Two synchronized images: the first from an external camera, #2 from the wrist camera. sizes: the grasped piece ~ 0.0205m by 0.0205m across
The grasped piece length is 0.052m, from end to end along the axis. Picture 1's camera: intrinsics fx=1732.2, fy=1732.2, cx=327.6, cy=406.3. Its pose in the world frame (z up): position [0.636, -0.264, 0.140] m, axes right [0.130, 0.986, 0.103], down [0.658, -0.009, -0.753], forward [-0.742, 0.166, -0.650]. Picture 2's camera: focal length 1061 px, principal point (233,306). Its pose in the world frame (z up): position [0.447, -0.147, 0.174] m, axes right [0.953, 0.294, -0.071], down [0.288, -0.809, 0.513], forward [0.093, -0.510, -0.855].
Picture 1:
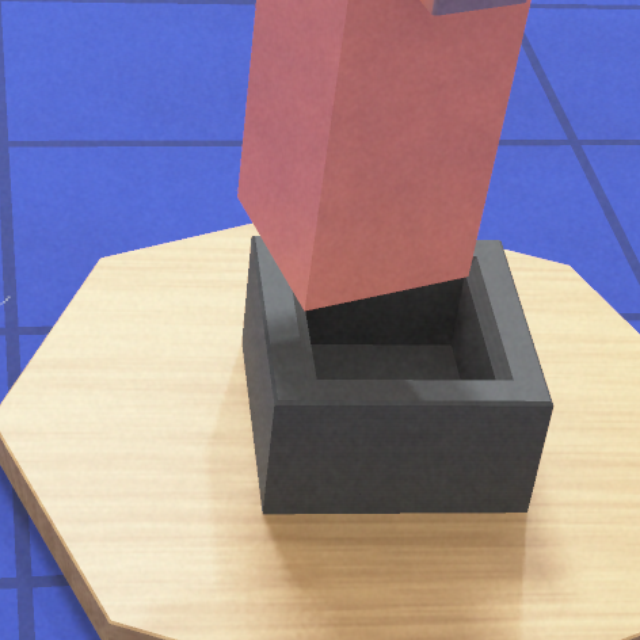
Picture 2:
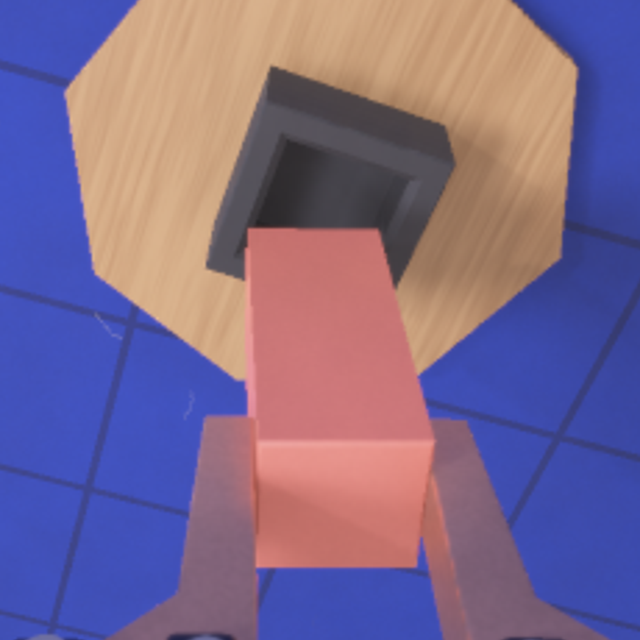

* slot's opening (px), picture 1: (396,314)
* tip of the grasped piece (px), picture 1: (350,238)
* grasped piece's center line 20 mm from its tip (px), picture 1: (373,98)
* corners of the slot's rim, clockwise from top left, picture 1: (299,260), (467,263), (498,372), (318,370)
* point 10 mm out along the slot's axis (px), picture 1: (407,247)
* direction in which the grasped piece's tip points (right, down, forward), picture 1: [-0.11, 0.69, 0.71]
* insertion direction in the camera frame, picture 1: [-0.10, 0.75, 0.65]
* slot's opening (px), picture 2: (325,219)
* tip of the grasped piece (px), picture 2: (309,283)
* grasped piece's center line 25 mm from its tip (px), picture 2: (322,375)
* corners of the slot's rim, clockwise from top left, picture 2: (287,142), (410,184), (361,290), (245,252)
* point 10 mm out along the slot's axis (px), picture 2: (325,247)
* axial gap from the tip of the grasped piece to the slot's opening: 10.9 mm
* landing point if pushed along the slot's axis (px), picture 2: (310,252)
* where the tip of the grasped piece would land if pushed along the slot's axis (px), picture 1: (340,312)
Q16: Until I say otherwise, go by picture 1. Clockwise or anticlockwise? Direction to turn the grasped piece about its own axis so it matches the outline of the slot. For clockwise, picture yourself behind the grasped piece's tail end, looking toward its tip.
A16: clockwise
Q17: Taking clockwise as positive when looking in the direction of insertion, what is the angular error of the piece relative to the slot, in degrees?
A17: -17°
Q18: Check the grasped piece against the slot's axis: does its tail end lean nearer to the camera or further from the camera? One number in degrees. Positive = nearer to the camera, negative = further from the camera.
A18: 5
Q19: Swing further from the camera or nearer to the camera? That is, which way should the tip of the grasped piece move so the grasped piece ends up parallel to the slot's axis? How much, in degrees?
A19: nearer, 5°
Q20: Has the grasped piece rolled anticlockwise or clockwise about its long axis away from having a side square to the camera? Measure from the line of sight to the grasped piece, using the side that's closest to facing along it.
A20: anticlockwise
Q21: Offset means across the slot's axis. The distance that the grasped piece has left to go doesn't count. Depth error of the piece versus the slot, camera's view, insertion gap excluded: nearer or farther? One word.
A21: nearer
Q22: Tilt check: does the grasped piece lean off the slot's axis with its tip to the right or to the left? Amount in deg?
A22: left, 1°
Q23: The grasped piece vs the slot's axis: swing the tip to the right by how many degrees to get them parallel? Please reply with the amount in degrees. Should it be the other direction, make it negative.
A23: 1
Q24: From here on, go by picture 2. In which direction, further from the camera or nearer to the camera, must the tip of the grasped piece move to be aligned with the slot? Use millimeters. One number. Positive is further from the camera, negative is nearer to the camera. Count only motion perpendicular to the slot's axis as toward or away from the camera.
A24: -6.2
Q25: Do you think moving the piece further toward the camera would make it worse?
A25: No
